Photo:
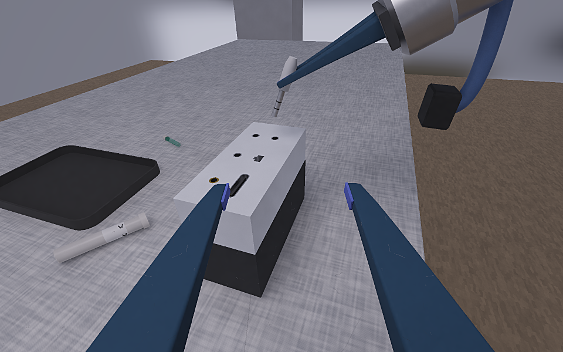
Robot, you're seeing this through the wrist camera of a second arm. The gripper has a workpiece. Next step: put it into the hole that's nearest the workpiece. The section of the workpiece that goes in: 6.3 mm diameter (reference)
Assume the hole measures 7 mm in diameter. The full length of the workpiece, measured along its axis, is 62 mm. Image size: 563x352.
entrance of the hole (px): [275, 138]
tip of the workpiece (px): [273, 116]
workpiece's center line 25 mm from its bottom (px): [281, 94]
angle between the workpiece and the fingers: 41°
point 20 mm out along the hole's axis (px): [274, 121]
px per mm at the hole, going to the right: 0.9
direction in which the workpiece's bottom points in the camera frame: [-0.32, 0.81, 0.48]
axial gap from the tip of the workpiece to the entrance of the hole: 26.4 mm
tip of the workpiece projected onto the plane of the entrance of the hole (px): [274, 138]
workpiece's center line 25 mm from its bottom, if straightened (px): [272, 93]
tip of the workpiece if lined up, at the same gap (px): [274, 116]
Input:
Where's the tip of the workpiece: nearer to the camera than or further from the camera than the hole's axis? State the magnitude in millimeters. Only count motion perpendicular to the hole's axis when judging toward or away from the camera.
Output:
Hard to tell from this view: somewhere between 9.0 mm nearer and 2.0 mm further. A closer look or another angle would help.
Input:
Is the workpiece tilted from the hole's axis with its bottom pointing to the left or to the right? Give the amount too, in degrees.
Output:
21° left
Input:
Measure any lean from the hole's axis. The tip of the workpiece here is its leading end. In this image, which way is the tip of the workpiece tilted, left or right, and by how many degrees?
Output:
Left, 21 degrees
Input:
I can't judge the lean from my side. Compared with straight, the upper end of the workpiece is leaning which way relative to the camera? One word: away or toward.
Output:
away
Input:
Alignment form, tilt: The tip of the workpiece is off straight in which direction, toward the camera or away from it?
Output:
The tip is off straight by 4° toward the camera.
